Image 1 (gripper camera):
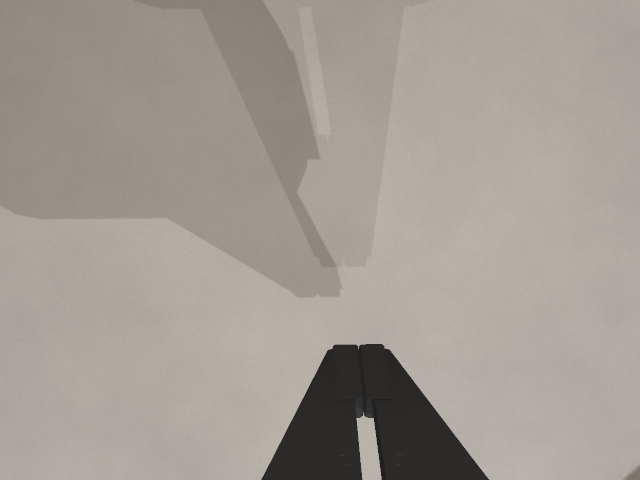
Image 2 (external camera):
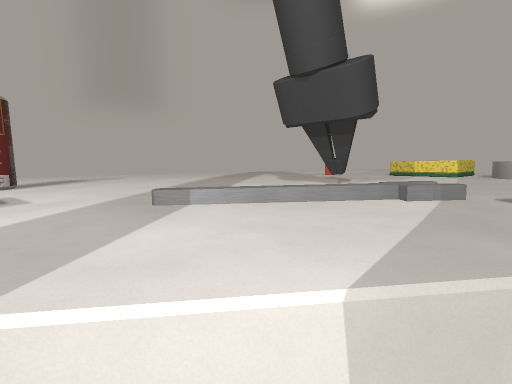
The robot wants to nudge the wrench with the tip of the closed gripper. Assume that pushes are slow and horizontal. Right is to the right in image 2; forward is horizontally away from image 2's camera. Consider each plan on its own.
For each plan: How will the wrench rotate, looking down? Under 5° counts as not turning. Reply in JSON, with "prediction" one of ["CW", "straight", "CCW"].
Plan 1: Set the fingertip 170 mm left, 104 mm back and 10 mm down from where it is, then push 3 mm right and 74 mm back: {"prediction": "CCW"}
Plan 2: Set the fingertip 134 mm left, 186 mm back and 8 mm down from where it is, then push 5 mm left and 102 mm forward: {"prediction": "CW"}
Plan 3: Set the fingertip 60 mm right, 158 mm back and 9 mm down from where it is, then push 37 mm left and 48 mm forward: {"prediction": "CCW"}
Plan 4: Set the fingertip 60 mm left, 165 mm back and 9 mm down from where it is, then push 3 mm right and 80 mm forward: {"prediction": "CW"}
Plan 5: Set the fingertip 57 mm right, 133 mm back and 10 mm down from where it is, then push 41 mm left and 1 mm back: {"prediction": "straight"}
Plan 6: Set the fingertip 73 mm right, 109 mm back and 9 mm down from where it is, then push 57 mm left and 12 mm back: {"prediction": "straight"}
